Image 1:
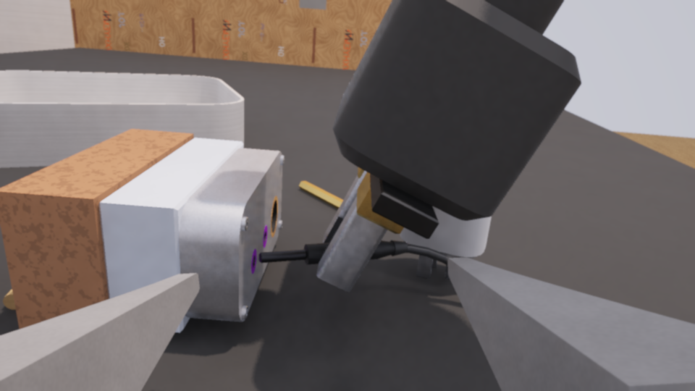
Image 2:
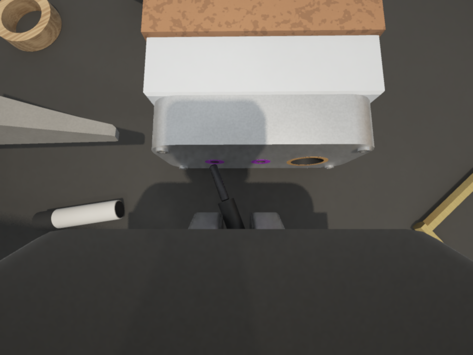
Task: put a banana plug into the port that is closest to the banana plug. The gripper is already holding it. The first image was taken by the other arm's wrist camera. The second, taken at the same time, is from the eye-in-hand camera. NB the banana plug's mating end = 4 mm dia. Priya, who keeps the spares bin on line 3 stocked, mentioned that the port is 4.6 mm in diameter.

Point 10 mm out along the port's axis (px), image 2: [214, 182]
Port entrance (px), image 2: [214, 161]
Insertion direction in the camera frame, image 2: [0.00, -0.99, 0.15]
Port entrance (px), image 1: [253, 261]
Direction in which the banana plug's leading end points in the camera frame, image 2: [-0.35, -0.93, 0.13]

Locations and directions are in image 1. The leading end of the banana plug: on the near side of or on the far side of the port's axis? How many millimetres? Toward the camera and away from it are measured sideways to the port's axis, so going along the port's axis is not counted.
Near side, 2 mm

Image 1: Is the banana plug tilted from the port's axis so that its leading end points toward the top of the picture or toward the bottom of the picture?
Down

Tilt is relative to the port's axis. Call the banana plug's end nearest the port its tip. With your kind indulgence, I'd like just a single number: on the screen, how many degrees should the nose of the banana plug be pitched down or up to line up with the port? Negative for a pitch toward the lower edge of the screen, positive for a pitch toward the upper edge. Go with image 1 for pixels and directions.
+9°
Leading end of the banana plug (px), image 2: [212, 165]
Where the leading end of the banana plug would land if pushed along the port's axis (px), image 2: [212, 161]
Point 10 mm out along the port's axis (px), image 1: [280, 263]
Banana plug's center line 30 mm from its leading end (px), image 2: [234, 225]
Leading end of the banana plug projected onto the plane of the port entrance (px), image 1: [253, 257]
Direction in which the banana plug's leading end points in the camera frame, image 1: [-0.94, 0.03, -0.33]
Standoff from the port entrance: 2 mm
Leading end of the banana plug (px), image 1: [259, 257]

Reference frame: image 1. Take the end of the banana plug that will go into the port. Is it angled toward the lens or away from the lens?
Toward the lens

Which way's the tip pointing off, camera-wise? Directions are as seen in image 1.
Toward the camera.
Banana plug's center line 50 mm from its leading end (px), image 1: [382, 248]
